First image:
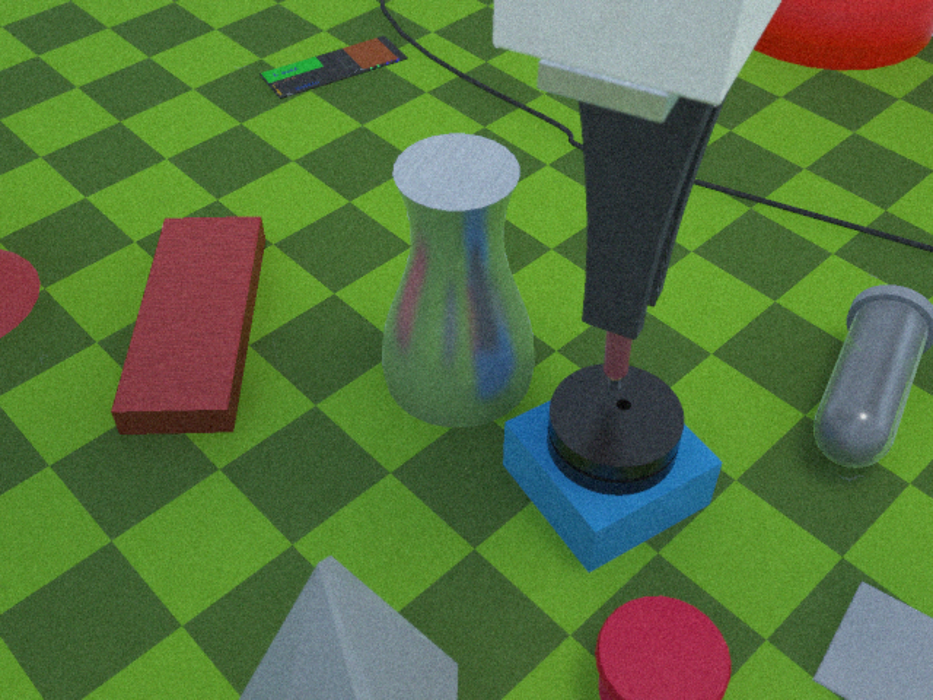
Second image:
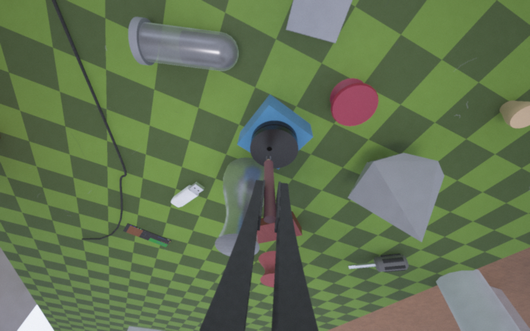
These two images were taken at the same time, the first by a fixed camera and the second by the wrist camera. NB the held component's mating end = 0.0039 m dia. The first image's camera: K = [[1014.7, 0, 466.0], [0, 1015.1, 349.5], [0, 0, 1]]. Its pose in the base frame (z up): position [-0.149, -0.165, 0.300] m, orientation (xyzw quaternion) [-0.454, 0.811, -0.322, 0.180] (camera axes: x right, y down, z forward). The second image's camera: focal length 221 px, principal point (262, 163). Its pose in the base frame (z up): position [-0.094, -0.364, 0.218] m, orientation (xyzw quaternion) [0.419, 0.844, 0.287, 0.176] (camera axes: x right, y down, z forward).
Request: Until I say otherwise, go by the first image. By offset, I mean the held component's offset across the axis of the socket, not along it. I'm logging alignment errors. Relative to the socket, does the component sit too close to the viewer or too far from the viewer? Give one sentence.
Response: It sits too far from the viewer.
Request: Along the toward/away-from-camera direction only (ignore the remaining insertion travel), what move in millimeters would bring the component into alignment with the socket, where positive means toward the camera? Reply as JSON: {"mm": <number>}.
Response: {"mm": 1.2}
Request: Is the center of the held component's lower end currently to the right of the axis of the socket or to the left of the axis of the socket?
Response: Left
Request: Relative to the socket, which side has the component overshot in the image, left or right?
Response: Left
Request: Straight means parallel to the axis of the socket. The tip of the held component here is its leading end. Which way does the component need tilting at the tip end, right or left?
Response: Left
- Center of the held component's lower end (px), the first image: (614, 386)
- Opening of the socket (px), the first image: (623, 404)
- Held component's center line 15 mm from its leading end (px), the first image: (617, 352)
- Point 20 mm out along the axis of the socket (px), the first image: (631, 358)
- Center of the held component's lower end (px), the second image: (268, 157)
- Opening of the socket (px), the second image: (269, 149)
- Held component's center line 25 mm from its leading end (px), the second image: (269, 179)
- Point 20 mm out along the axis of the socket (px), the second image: (268, 164)
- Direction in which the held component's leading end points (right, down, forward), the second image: [0.00, -0.65, 0.76]
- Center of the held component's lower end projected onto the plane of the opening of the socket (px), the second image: (268, 152)
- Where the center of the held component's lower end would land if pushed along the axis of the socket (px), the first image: (611, 399)
